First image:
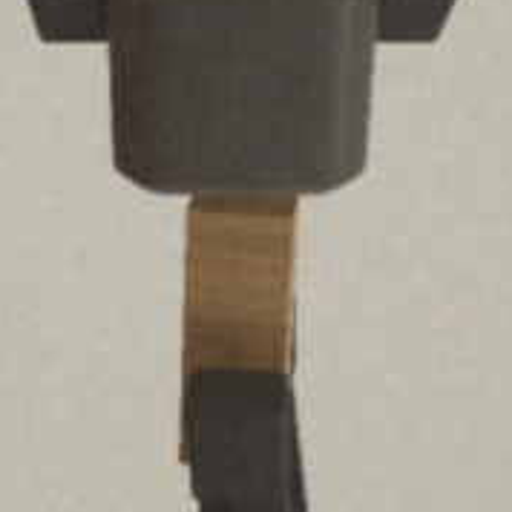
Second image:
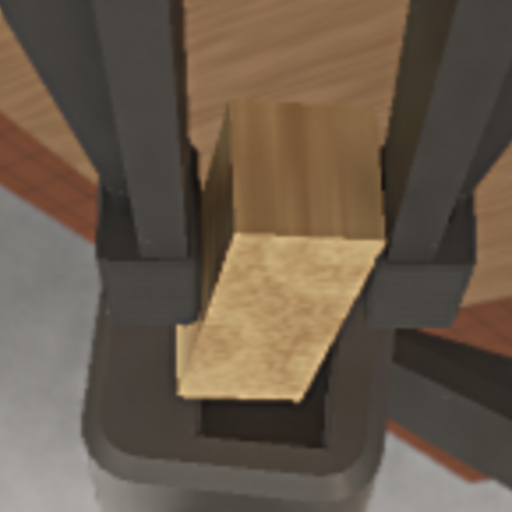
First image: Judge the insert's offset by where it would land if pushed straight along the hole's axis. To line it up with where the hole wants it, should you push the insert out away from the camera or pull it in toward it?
Pull in

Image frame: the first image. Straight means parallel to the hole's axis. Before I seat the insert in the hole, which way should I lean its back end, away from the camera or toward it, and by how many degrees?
Away from the camera, by 8.9 degrees.

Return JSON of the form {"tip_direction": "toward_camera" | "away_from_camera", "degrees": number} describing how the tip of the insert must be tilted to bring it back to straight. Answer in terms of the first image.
{"tip_direction": "toward_camera", "degrees": 8.9}

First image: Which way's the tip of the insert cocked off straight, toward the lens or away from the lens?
Away
